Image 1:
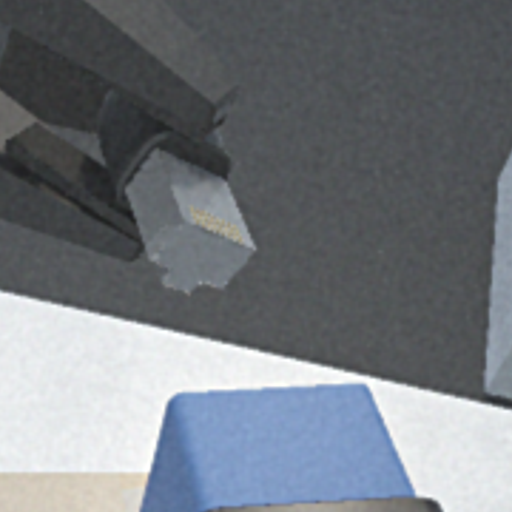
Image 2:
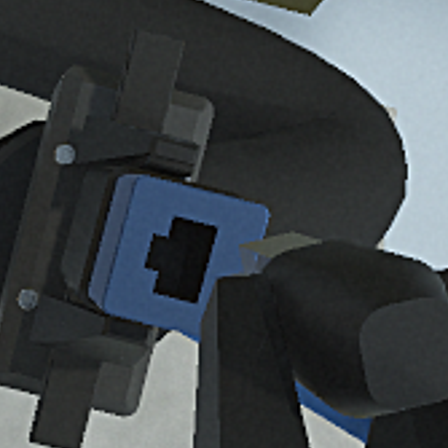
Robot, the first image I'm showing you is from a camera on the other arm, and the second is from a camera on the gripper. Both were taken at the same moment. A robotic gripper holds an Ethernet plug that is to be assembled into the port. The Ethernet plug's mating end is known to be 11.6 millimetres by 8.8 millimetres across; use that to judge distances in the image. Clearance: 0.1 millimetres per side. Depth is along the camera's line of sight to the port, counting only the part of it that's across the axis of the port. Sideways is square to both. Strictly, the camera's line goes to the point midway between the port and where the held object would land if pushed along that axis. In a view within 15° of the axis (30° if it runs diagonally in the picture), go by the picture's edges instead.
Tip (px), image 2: [274, 285]
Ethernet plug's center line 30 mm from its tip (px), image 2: [382, 339]
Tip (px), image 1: [203, 257]
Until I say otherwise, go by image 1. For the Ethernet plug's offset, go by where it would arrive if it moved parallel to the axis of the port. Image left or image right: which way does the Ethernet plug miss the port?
Image right
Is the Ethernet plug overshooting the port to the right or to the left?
right
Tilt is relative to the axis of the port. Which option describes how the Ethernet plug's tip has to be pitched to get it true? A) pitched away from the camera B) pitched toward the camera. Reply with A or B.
B
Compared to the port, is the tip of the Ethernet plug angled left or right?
Right.
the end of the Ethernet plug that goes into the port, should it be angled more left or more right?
left
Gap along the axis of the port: 28 mm
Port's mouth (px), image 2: [185, 260]
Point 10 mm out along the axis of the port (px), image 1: [225, 388]
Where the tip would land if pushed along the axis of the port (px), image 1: [261, 425]
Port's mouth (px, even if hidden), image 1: [246, 452]
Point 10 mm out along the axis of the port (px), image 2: [201, 266]
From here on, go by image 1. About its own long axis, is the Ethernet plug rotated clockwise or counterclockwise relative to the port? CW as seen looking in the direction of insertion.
Counterclockwise
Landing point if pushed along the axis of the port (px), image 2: [214, 263]
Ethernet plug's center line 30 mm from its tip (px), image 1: [149, 117]
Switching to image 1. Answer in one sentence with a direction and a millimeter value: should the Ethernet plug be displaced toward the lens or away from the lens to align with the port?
It should be displaced 4 mm away from the lens.
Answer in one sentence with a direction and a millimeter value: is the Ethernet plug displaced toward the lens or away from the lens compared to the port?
It is displaced 4 mm toward the lens.
